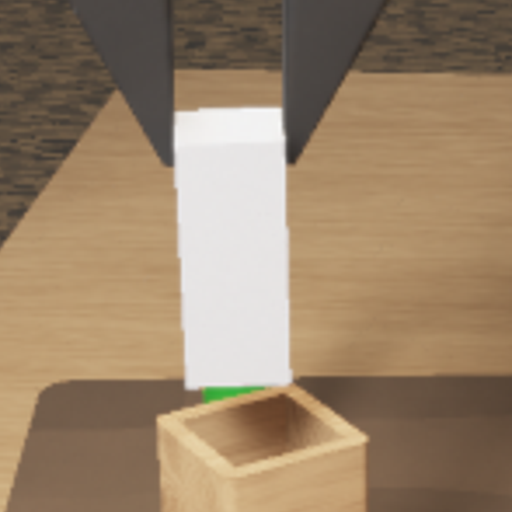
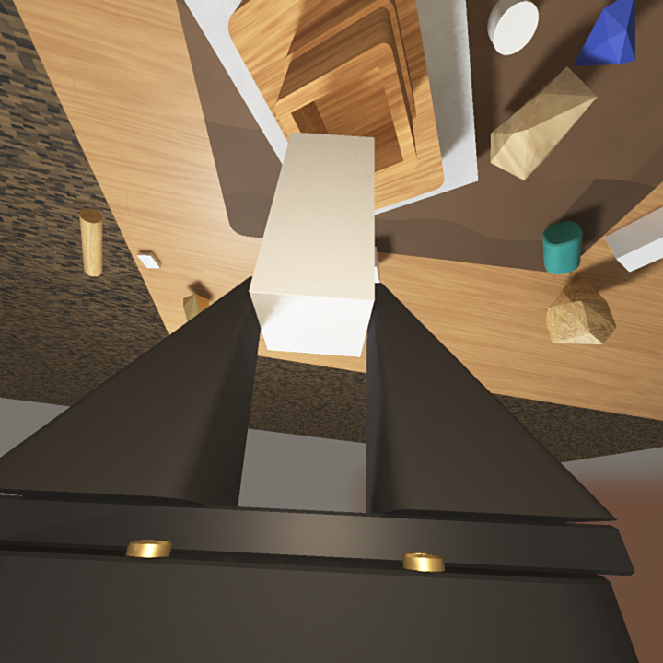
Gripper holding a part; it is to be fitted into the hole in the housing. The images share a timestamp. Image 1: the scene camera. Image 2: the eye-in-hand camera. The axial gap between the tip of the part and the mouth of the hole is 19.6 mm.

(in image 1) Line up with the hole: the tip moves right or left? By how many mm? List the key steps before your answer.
Tip at [237, 365], hole at [260, 429]
Gap along the axis ≈ 19.6 mm
Pushed straight in, it lands at [239, 433]
Its miss has a component of 21.1 px left
Scale that way ≈ 3.83 px/mm
Offset = 21.1 / 3.83 = 5.5 mm
Answer: Right, 5.5 mm
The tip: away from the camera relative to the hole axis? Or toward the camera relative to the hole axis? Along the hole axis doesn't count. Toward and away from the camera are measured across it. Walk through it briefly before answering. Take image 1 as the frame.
Image 1: tip at [237, 365], hole at [260, 429]
Image 2: tip at [331, 174], hole at [350, 138]
Let g be the gap along the axis, d the offset away from image 1's camera, and s the offset to the right in image 1
s ≈ -5.5 mm
In image 1 it looks 16.6 mm out along the axis: 0.9 g + 0.44 d = 16.6
In image 2 it looks 10.9 mm out along the axis: 0.45 g - 0.89 d + 0.01 s = 10.9
Solving: g = 19.6 mm, d = -2.4 mm
Answer: Toward
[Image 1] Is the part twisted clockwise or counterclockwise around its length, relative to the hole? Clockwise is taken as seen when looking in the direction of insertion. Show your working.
Across its tip, its midline runs from [186, 367] to [288, 363]
Matched to the hole, that would run from [192, 376] to [281, 354]
So it's rolled about 27° clockwise
Answer: Clockwise
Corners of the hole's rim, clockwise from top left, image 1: [177, 420], [285, 392], [345, 438], [235, 467]
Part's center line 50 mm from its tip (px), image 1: [230, 179]
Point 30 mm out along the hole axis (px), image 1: [257, 323]
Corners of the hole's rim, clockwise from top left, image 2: [290, 112], [378, 66], [403, 161], [329, 189]
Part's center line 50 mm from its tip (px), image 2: [318, 285]
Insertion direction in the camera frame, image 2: [0.07, -0.86, 0.51]
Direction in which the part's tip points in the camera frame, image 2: [0.07, -0.86, 0.51]
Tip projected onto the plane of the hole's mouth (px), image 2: [335, 143]
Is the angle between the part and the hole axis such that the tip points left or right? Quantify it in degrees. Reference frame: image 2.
0°
